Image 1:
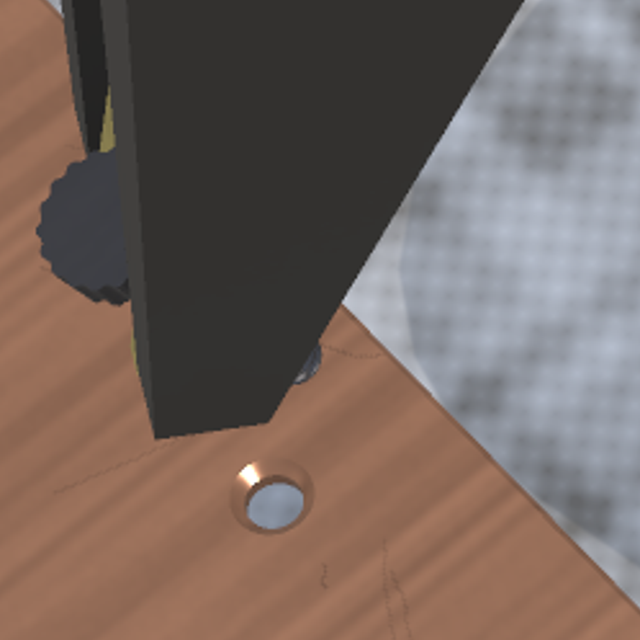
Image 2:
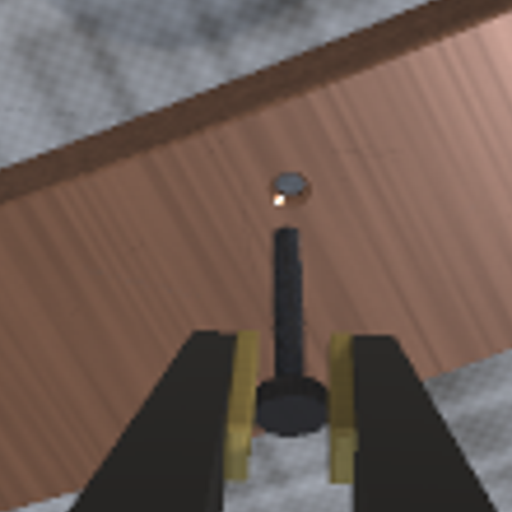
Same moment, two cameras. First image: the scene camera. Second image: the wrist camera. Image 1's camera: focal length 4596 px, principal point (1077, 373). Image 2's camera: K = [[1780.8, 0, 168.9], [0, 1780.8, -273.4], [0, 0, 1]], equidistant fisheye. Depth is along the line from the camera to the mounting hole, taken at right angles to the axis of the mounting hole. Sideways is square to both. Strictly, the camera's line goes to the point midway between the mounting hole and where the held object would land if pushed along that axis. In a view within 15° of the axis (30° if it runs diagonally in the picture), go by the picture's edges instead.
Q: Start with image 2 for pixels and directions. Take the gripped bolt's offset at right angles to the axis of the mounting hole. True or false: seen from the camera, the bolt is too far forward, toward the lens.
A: True
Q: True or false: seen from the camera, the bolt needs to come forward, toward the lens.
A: False
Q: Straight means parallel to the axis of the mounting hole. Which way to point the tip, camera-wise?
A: Away from the camera.
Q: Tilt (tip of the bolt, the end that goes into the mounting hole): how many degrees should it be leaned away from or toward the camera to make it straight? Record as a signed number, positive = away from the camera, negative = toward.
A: 16.5°
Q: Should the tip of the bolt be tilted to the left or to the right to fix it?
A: The tip should be tilted to the right.
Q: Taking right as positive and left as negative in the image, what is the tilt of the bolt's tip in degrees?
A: -4.4°
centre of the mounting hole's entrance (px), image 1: (272, 496)
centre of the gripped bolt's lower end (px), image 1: (297, 359)
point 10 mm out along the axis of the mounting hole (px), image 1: (242, 415)
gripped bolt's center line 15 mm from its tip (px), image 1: (171, 267)
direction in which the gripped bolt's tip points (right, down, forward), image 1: [0.25, 0.30, 0.92]
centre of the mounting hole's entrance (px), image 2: (289, 189)
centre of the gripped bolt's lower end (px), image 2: (285, 234)
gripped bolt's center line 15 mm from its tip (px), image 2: (289, 354)
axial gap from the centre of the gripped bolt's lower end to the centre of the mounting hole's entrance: 14.5 mm
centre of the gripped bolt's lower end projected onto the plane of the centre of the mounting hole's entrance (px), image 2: (291, 161)
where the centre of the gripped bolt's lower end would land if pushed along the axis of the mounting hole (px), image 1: (337, 479)
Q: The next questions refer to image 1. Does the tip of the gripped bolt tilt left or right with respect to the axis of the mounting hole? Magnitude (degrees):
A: 16.9° right
